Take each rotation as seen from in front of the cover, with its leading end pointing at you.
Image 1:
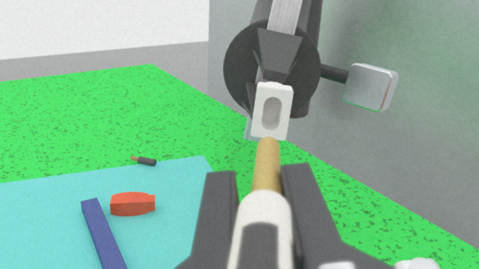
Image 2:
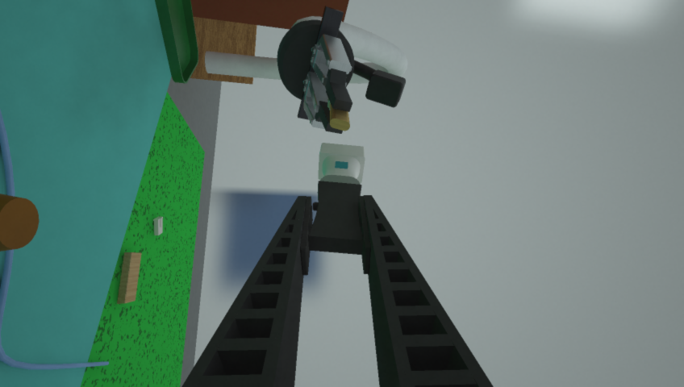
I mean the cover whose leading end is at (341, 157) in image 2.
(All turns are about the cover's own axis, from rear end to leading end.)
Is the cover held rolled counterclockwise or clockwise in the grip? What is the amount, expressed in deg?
Counterclockwise, 4.6 deg
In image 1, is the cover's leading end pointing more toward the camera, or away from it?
Toward
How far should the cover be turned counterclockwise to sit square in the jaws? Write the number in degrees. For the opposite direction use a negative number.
-4.6
